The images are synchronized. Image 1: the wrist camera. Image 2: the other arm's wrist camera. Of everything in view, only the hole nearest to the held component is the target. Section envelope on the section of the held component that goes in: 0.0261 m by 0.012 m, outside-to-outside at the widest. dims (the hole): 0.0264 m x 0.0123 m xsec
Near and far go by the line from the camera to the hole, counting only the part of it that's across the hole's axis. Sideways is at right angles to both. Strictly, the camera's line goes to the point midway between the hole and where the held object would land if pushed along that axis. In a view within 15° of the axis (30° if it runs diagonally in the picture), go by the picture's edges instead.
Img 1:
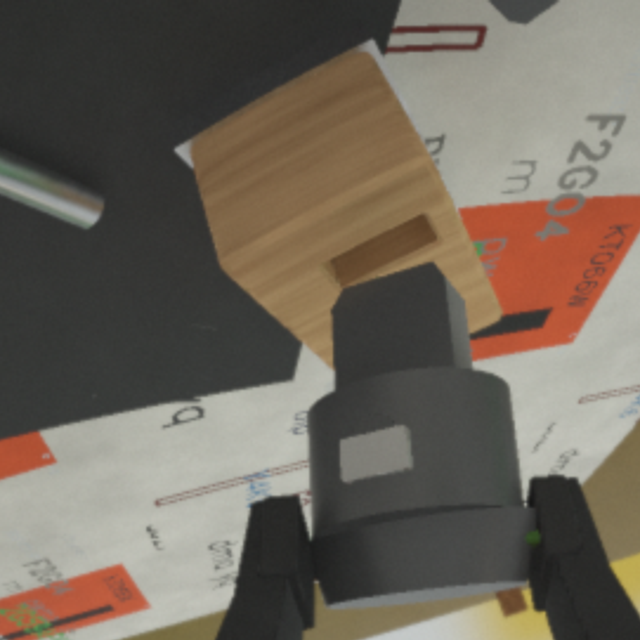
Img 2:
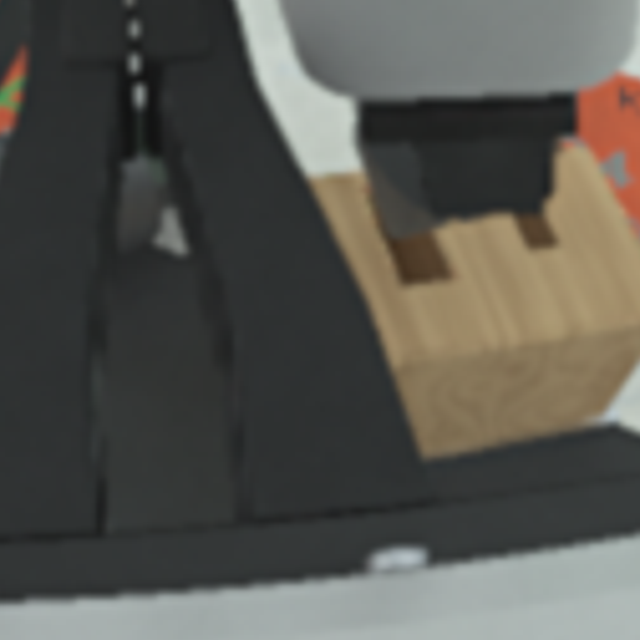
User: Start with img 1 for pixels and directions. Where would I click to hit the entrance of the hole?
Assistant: (381, 254)

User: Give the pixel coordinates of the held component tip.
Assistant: (396, 284)

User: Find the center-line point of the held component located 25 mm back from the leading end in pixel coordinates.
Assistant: (405, 389)

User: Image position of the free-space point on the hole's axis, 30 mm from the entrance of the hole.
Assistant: (425, 355)

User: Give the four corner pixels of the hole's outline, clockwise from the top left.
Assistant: (321, 266), (424, 215), (439, 243), (342, 290)

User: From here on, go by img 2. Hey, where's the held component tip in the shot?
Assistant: (391, 186)

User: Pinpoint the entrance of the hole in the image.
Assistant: (409, 232)

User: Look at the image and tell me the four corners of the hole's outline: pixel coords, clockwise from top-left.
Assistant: (364, 189), (415, 184), (455, 277), (402, 284)

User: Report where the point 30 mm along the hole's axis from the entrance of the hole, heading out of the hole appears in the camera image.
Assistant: (445, 137)

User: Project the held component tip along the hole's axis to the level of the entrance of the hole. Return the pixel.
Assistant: (375, 232)

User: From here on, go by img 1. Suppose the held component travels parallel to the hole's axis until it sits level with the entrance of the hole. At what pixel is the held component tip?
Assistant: (374, 235)

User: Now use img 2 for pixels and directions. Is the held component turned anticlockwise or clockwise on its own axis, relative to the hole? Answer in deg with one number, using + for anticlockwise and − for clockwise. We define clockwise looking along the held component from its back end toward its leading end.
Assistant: +6

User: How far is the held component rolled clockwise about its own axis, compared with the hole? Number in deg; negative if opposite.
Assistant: -6

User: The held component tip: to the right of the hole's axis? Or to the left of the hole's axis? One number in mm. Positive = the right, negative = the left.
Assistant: -7

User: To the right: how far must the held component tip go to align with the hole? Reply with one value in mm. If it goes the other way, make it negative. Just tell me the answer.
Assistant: +7

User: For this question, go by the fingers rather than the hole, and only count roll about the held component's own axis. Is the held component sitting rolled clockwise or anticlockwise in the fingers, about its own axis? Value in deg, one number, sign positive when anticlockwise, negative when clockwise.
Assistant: +23

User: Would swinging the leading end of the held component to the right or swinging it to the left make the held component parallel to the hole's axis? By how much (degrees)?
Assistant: 9 deg right

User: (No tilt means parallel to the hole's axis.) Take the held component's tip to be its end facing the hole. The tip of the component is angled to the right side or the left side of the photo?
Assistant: It is angled to the left side.

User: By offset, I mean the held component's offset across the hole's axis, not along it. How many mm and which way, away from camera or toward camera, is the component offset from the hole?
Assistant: 3 mm toward the camera.

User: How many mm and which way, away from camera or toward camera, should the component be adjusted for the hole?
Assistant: 3 mm away from the camera.

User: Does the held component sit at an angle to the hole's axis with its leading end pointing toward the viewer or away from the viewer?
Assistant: away

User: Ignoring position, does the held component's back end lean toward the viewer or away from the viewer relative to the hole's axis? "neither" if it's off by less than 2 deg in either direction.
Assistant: toward
